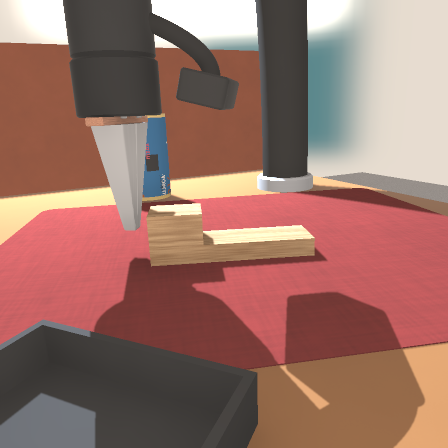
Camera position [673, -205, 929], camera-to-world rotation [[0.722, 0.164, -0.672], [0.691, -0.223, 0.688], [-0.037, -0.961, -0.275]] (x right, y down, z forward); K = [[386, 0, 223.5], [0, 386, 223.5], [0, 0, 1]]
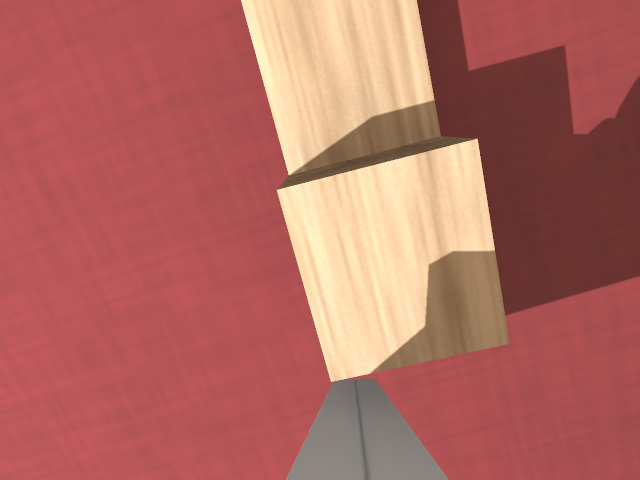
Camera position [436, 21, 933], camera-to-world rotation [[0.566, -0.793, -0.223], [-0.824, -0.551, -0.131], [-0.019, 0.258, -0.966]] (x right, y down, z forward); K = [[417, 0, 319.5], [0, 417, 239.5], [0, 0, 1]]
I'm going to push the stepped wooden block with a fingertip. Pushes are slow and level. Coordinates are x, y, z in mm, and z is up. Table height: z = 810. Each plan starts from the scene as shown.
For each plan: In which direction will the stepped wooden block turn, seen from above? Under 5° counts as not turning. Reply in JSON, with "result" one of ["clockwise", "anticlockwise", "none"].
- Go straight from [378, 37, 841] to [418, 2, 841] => {"result": "anticlockwise"}
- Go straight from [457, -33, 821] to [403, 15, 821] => {"result": "clockwise"}
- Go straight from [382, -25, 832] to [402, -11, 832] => {"result": "none"}
